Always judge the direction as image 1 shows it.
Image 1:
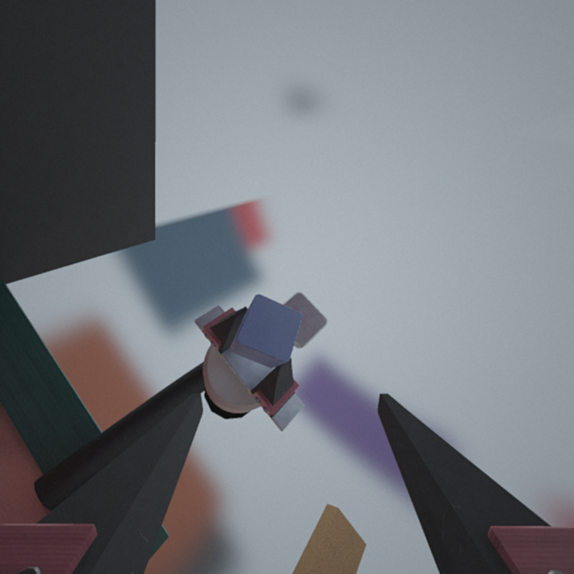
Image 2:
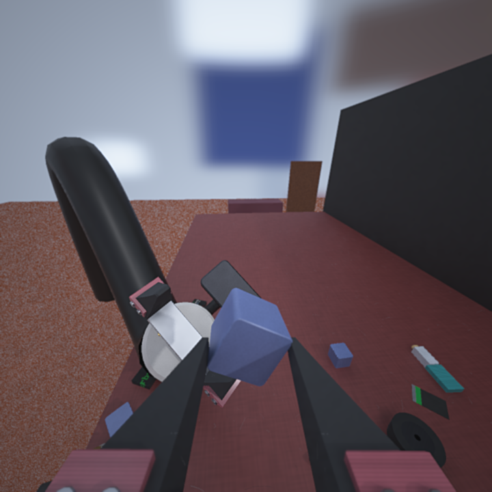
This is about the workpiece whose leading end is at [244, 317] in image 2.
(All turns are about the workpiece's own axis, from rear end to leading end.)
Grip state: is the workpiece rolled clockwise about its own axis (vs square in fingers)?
no

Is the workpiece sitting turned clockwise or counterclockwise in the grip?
counterclockwise

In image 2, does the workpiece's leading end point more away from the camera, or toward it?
away
